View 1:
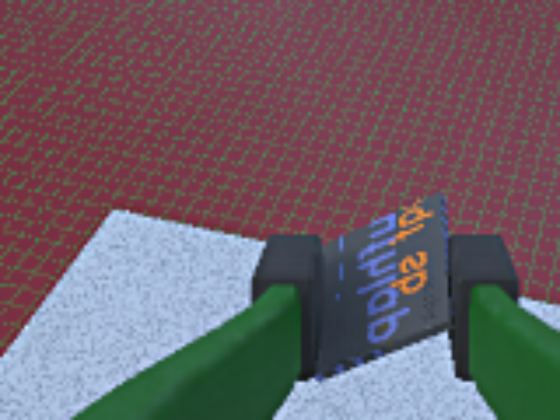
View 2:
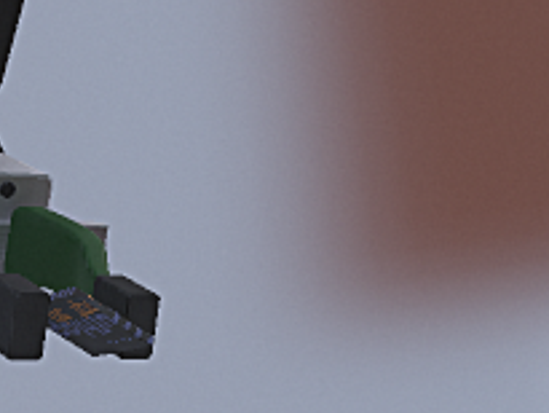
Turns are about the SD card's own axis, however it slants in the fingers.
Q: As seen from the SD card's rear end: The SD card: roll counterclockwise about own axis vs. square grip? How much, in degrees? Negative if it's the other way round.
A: 30
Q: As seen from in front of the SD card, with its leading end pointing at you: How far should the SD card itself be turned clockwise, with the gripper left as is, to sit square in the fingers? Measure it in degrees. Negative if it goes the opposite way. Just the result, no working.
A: -30
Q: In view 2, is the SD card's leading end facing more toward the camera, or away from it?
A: toward
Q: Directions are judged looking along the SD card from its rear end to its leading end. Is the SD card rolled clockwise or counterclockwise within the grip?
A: counterclockwise
